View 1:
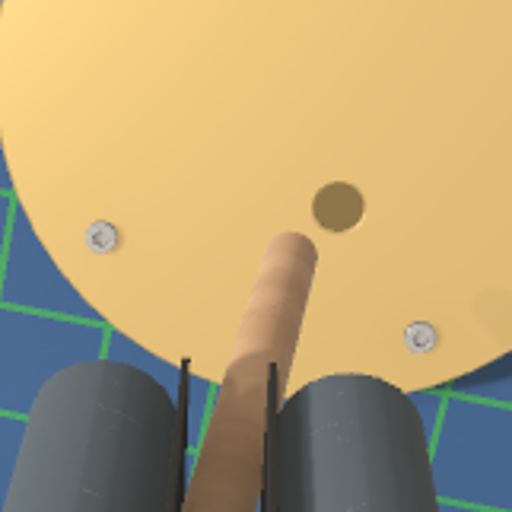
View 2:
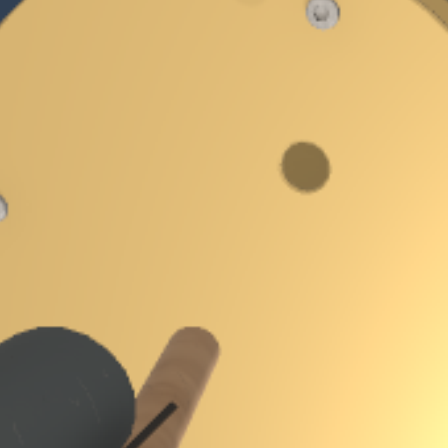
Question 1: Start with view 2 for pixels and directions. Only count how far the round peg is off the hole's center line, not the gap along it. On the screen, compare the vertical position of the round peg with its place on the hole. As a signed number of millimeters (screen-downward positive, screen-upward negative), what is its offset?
+10 mm
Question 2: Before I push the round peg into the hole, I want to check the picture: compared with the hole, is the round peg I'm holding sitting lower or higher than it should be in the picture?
lower
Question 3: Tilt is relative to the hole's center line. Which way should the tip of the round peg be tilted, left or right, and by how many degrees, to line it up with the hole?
Right, 11 degrees
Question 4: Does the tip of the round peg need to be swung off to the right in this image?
Yes.
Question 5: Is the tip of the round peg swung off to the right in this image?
No.
